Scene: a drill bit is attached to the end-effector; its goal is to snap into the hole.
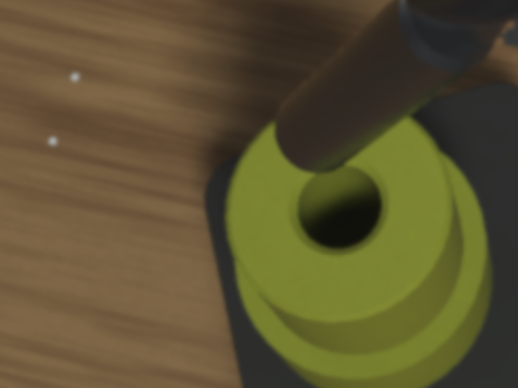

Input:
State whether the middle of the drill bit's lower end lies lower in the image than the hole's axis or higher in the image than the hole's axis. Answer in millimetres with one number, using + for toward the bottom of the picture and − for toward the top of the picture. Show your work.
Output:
Leading end at (314, 132), hole at (338, 204)
Gap along the axis ≈ 16.0 mm
Pushed straight in, it lands at (339, 183)
Its miss has a component of 21.4 px toward the top of the picture
Scale that way ≈ 12.19 px/mm
Offset = 21.4 / 12.19 = 1.8 mm
Final answer: -1.8
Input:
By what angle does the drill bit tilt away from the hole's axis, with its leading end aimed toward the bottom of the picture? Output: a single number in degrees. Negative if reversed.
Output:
0
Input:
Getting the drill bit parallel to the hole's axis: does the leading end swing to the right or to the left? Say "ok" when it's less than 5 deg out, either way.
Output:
right
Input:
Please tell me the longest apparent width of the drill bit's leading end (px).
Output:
70 px
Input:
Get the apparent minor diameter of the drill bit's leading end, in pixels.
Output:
66 px
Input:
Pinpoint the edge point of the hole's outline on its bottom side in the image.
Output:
(336, 247)
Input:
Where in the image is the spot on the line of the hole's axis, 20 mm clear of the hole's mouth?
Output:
(307, 141)
